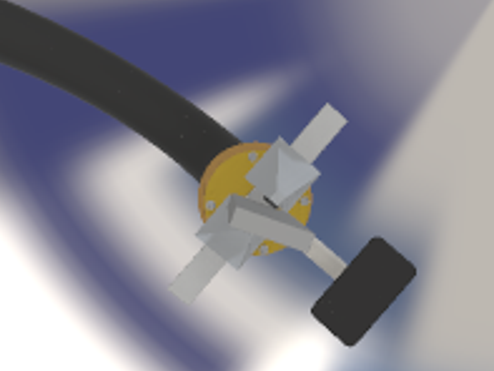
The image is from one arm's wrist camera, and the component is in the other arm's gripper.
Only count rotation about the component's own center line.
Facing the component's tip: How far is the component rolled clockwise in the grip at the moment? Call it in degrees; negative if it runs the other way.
-20.6
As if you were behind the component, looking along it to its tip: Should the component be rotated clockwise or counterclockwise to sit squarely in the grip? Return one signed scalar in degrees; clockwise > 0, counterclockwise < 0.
-20.6
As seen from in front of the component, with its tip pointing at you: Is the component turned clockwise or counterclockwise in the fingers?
counterclockwise
